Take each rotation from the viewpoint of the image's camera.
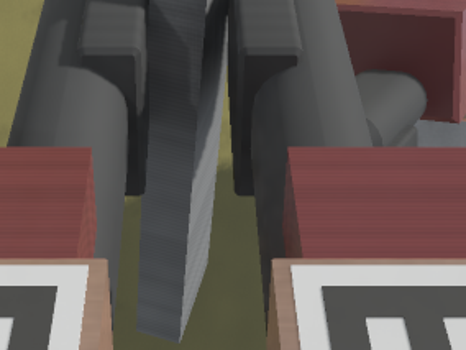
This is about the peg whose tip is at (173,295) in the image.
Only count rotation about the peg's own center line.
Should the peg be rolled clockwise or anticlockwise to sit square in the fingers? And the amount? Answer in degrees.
Anticlockwise, 16°
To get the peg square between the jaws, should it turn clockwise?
No
